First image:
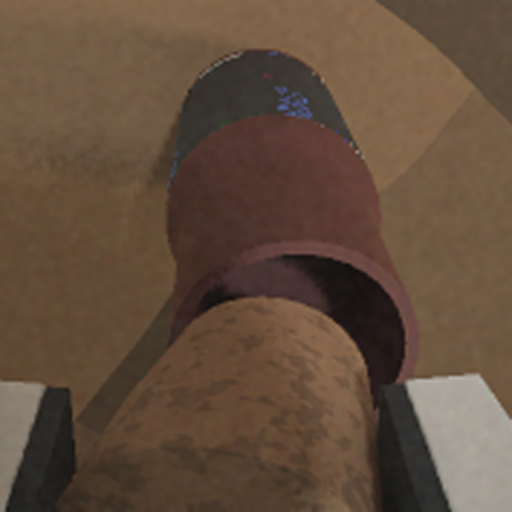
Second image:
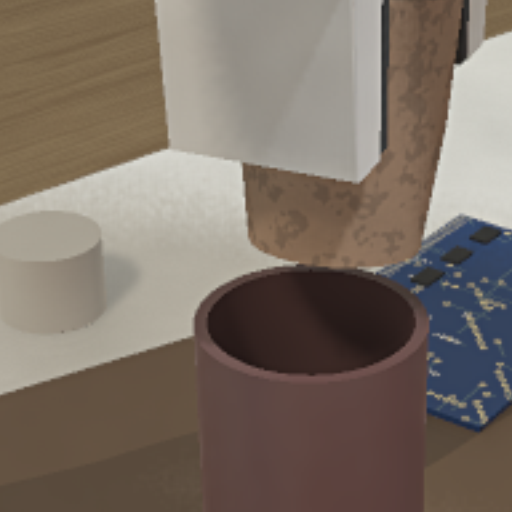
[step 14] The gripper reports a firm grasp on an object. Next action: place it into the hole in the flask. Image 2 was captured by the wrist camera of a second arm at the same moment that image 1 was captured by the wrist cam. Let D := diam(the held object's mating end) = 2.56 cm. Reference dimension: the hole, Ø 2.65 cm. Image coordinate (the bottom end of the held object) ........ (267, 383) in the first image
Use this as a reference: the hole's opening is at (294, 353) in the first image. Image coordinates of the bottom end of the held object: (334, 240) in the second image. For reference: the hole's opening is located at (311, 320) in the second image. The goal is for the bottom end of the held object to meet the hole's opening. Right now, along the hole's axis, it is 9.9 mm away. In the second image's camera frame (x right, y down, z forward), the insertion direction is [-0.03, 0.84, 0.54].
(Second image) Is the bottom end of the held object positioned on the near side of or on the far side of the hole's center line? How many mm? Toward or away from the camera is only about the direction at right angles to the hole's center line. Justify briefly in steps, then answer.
The second image: leading end at (334, 240), hole at (311, 320)
The first image: leading end at (267, 383), hole at (294, 353)
Let g be the gap along the axis, d the offset away from the second image's camera, and s the offset to the right in the second image
s ≈ 3.0 mm
In the second image it looks 9.9 mm out along the axis: 0.86 g + 0.5 d = 9.9
In the first image it looks -3.4 mm across the axis (right is positive): -0.97 d - 0.24 s = -3.4
Solving: g = 9.9 mm, d = 2.8 mm
Answer: far side, 2.8 mm
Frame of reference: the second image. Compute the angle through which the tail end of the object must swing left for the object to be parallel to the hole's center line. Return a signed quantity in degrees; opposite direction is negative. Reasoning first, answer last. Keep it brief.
Leading end at (334, 240)
10 mm back along its center line: (339, 162)
If it were straight, that would be at (334, 167)
The difference has a component of 5.0 px right
At about 8.17 px/mm, that's 5.0 / 8.17 = 0.6 mm
Its tail end leans asin(0.6 / 10) = 3° that way, so its leading end points left
Answer: 3
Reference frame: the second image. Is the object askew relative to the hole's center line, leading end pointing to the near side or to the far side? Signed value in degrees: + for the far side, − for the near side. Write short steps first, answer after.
If it were straight, the object would be seen about 62° from end-on
It's seen about 72° from end-on
Its tail end leans 72 - 62 = 10° to the far side, so its leading end points to the near side
Answer: -10
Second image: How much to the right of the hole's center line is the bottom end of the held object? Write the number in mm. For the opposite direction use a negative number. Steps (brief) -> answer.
Leading end at (334, 240), hole at (311, 320)
Gap along the axis ≈ 9.9 mm
Pushed straight in, it lands at (335, 309)
Its miss has a component of 23.4 px right
Scale that way ≈ 7.87 px/mm
Offset = 23.4 / 7.87 = 3.0 mm
Answer: 3.0
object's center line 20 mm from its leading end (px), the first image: (236, 490)
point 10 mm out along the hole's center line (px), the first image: (301, 395)
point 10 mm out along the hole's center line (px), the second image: (310, 250)
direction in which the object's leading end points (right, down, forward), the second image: [-0.08, 0.92, 0.38]
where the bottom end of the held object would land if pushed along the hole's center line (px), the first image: (263, 341)
